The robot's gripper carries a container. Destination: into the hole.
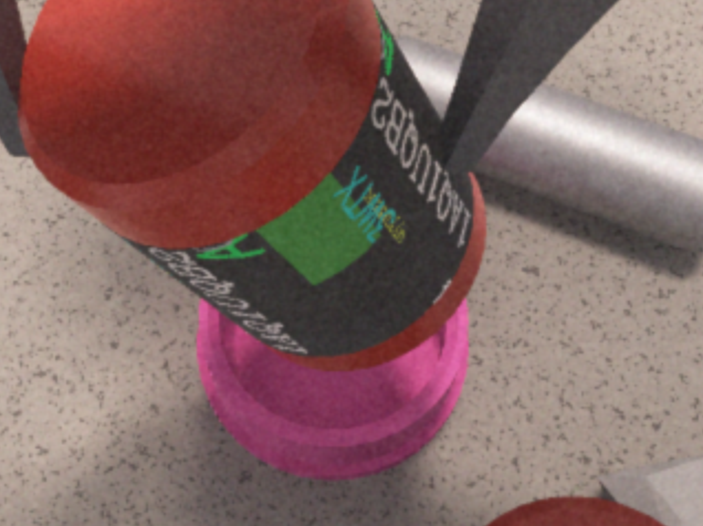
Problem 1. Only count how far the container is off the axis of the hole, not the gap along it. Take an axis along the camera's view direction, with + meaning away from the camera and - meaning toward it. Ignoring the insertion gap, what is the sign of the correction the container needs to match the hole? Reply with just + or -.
+
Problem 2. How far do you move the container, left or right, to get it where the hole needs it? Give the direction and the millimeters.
3.6 mm left
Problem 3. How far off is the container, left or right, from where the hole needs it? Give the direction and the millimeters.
3.6 mm right
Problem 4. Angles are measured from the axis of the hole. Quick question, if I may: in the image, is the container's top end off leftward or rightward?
It is off 22° leftward.
